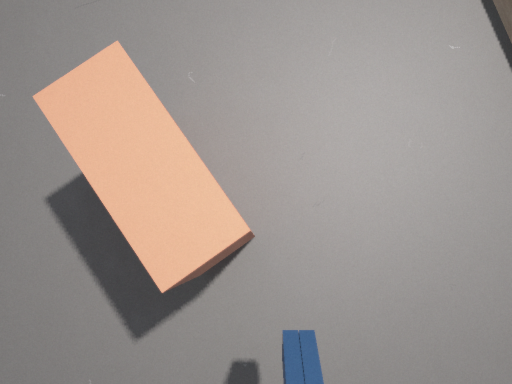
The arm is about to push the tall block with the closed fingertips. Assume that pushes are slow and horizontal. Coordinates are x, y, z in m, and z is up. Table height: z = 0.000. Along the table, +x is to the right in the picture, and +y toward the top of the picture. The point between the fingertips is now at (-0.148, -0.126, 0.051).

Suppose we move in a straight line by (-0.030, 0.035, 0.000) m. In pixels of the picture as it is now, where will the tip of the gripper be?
(195, 221)

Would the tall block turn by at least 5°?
No.
